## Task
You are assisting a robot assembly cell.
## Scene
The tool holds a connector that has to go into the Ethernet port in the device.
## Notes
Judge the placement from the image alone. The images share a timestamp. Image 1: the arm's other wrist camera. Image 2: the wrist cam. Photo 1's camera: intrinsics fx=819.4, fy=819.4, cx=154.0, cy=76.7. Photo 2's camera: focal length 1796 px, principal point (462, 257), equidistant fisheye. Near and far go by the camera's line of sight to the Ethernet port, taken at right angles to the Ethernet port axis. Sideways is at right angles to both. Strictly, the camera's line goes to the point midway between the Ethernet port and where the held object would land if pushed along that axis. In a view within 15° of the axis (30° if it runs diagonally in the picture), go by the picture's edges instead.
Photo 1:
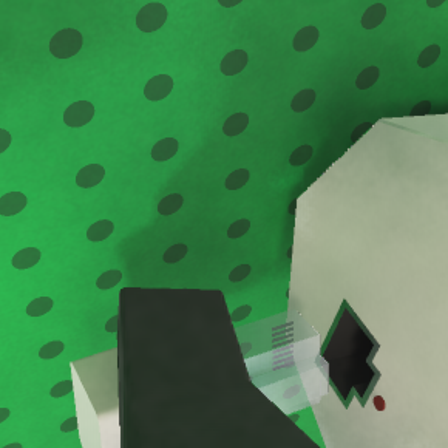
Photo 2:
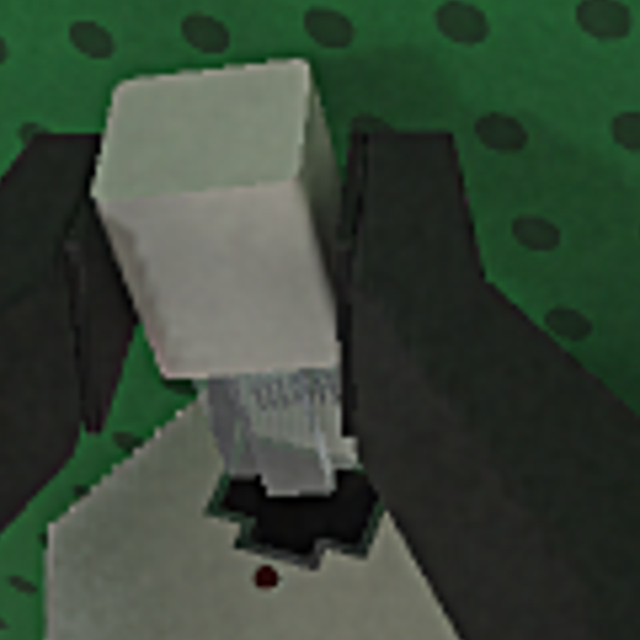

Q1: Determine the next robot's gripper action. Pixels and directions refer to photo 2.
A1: Tilt the connector's back end 10 deg right and 5 deg to the near side, pivoting on its leading end. Twist it 17 deg clockwise, as seen from its back end. Move the connector 1.1 mm to the near side. Then slide it straight in.
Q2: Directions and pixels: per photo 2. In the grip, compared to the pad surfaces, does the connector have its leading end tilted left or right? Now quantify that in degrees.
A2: Right, 8 deg
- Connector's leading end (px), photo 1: (308, 354)
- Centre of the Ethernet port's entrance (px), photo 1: (345, 354)
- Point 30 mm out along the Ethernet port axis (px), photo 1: (161, 396)
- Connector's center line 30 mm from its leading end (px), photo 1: (111, 422)
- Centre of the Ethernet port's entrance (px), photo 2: (302, 493)
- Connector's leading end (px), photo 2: (305, 441)
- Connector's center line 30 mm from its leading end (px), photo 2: (213, 162)
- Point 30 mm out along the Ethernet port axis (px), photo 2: (287, 252)
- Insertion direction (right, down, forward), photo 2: [-0.04, 0.65, 0.76]
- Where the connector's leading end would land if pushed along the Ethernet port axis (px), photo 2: (307, 482)
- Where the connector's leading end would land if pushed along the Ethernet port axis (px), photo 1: (341, 347)
